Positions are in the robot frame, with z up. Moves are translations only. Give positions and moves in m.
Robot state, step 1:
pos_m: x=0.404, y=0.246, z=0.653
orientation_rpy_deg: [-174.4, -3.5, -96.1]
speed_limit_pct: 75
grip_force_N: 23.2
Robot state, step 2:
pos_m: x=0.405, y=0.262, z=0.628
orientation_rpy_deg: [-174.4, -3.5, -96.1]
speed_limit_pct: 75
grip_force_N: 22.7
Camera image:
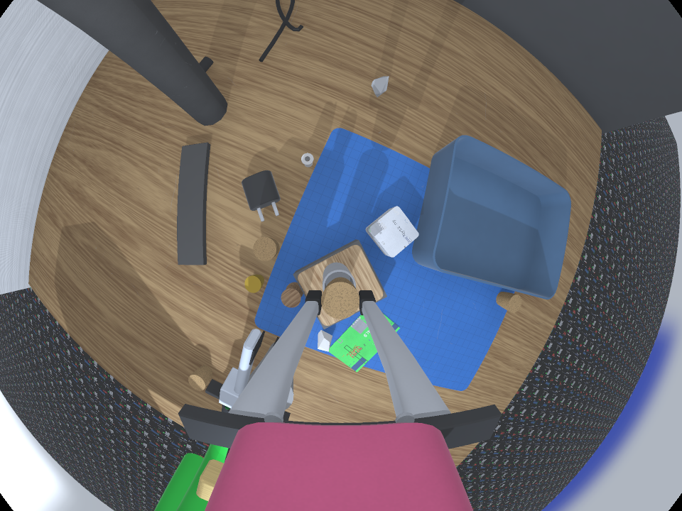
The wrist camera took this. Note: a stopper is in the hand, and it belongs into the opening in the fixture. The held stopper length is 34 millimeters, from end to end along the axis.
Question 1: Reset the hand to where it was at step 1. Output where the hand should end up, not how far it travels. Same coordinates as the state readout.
x=0.404, y=0.246, z=0.653
